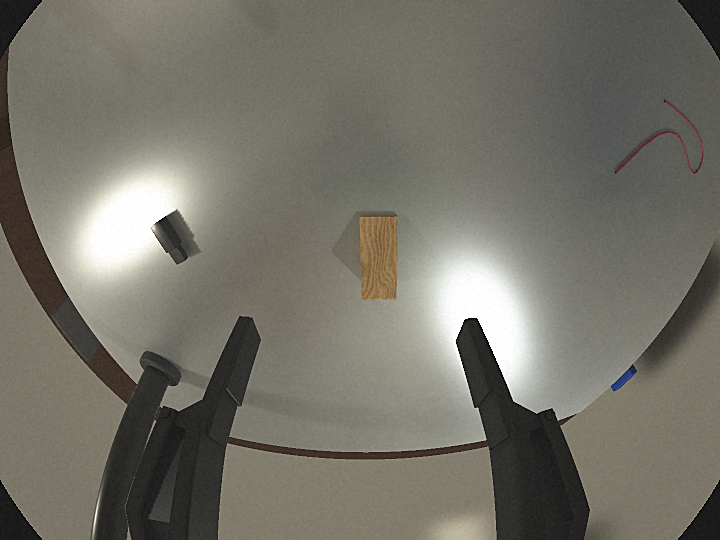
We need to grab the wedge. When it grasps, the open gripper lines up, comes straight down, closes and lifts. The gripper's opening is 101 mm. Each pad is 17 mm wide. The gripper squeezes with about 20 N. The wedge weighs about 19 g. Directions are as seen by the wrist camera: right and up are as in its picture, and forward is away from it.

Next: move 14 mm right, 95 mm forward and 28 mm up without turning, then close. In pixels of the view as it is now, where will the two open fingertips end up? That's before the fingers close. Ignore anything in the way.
[314, 271] and [434, 272]

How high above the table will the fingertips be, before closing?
19 mm

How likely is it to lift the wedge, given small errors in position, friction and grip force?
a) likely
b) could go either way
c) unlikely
b

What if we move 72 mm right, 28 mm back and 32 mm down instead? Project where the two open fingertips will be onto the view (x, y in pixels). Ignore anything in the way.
[409, 421] and [584, 385]

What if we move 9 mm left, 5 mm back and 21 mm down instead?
[241, 370] and [443, 375]

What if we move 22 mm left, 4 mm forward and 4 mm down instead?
[223, 331] and [415, 337]

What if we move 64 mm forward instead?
[289, 310] and [427, 310]
